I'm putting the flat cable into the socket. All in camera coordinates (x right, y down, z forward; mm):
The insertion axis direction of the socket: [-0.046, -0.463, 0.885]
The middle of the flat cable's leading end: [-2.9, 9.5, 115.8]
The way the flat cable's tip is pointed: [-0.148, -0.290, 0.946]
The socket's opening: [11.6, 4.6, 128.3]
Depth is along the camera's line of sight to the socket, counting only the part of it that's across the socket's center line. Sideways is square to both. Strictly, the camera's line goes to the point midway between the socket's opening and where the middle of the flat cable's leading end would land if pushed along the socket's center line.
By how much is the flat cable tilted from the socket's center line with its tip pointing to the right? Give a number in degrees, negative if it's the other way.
-7
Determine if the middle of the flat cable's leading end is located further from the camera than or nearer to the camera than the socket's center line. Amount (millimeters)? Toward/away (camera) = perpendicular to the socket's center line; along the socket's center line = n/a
nearer, 3.6 mm
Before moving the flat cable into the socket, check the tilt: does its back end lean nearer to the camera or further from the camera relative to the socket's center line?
nearer
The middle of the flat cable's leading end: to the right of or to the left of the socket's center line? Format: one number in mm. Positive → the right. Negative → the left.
-14.7
